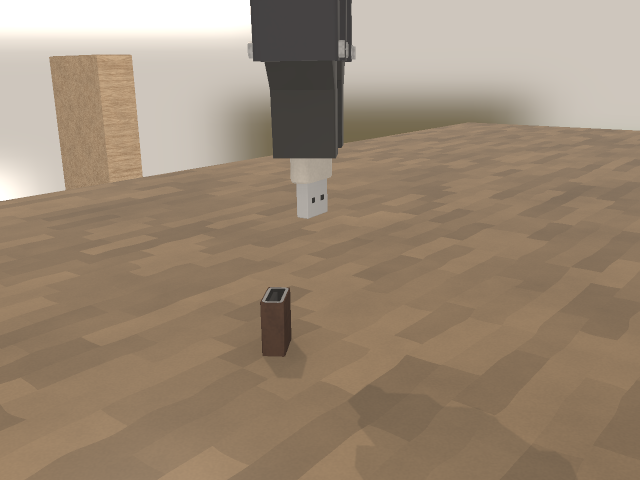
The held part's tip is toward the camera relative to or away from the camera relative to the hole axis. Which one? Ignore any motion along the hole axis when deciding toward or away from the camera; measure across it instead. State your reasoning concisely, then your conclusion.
Tip at (312, 214), hole at (275, 294)
Gap along the axis ≈ 27.2 mm
Pushed straight in, it lands at (313, 290)
Its miss has a component of 3.2 px away from the camera
Scale that way ≈ 1.01 px/mm
Offset = 3.2 / 1.01 = 3.2 mm
=> away
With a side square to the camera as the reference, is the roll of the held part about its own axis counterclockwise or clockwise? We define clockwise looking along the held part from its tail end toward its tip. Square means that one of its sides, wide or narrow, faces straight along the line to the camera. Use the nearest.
clockwise
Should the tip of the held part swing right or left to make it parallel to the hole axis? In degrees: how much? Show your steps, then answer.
Tip at (312, 214)
10 mm back along its center line: (312, 185)
If it were straight, that would be at (312, 185)
The difference has a component of 0.1 px left
At about 3.0 px/mm, that's 0.1 / 3.0 = 0.0 mm
Its tail end leans asin(0.0 / 10) = 0° that way
=> 0°
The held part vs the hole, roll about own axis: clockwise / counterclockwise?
clockwise
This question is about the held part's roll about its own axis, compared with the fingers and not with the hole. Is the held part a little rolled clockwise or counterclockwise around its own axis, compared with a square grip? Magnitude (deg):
clockwise, 27°
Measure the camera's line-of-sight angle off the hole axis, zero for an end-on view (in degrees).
70°
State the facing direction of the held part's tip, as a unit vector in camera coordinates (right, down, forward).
[0.02, 0.96, 0.27]
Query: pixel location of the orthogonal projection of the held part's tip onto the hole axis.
(272, 217)
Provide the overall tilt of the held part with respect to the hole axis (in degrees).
0°
